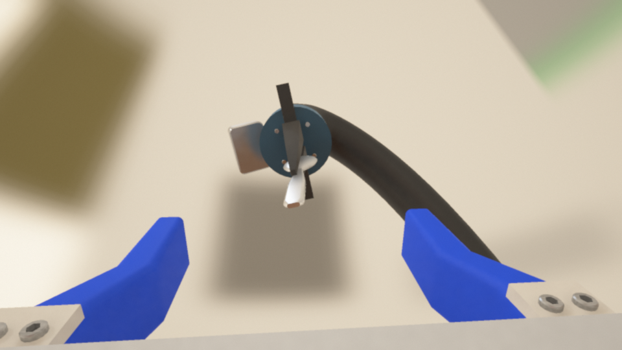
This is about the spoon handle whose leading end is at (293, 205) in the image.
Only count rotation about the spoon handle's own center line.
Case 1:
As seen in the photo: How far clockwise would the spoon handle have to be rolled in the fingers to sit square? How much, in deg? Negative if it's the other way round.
0

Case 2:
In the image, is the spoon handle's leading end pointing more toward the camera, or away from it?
toward
